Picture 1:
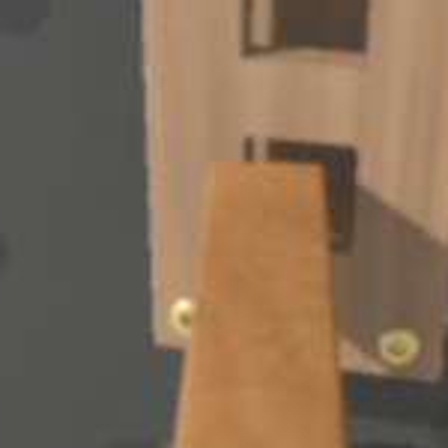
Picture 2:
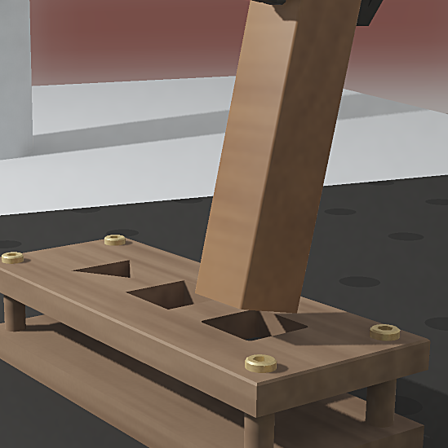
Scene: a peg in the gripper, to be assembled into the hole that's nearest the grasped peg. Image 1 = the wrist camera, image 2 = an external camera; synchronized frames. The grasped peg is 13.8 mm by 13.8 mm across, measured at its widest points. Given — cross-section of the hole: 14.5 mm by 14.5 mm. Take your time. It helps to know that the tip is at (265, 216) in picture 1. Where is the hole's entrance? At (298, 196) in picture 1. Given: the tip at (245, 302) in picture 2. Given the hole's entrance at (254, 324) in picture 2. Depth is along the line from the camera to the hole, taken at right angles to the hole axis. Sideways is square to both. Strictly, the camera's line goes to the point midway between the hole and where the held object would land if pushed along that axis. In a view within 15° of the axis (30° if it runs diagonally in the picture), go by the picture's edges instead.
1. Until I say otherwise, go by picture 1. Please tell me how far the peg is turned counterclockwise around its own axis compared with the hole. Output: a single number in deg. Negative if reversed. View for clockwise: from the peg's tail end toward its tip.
0
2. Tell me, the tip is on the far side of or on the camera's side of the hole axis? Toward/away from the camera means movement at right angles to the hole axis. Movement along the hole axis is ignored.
far side
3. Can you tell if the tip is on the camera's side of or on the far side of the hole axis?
far side
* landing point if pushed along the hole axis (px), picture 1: (275, 201)
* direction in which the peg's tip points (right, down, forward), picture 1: [0.03, -0.54, 0.84]
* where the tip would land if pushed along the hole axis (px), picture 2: (244, 328)
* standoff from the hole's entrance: 4.9 mm
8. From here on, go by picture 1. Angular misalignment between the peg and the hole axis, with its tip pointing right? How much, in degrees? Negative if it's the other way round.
-11
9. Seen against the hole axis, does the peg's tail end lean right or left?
right
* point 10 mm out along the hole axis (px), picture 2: (255, 272)
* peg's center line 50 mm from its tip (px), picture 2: (299, 27)
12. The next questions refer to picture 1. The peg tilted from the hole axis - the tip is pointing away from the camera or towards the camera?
away
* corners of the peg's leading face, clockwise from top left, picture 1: (209, 162), (324, 164), (319, 268), (210, 266)
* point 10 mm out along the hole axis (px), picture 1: (280, 228)
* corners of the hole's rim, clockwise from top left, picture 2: (199, 321), (258, 308), (310, 326), (248, 341)
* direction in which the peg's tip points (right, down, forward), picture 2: [-0.16, 0.97, 0.17]
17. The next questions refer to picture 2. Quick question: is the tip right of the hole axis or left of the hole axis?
left
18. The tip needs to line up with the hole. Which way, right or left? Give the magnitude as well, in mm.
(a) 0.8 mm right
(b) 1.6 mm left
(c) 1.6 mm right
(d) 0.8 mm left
c
